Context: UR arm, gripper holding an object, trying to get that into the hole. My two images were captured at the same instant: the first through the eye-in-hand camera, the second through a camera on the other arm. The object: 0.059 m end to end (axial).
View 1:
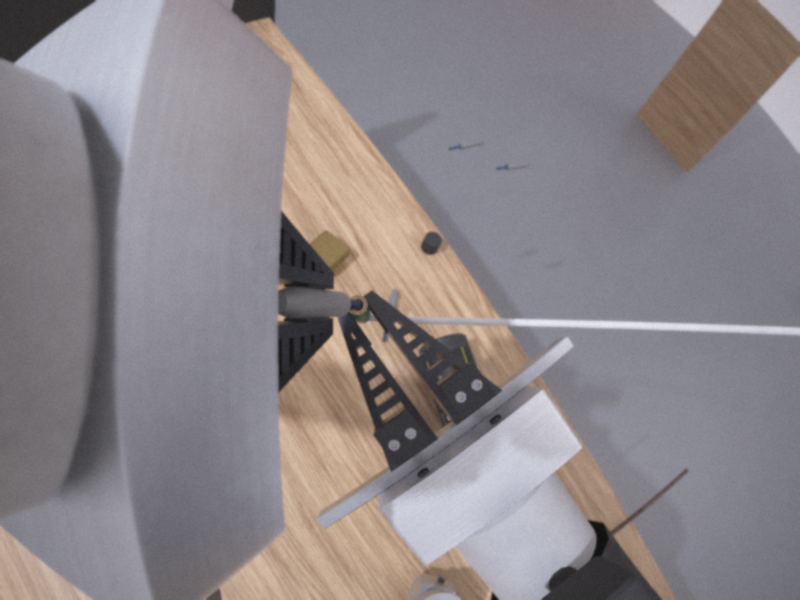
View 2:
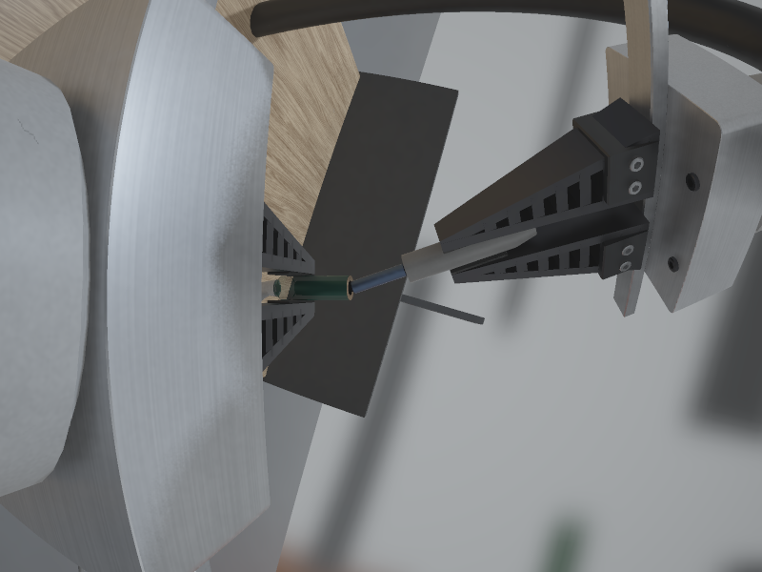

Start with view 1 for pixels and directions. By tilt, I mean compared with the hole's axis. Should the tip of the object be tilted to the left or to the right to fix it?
The tip should be tilted to the left.

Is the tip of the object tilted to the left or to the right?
The tip is tilted to the right.

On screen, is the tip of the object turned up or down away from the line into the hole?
up

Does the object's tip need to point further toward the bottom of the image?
Yes

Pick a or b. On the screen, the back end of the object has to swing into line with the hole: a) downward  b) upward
b
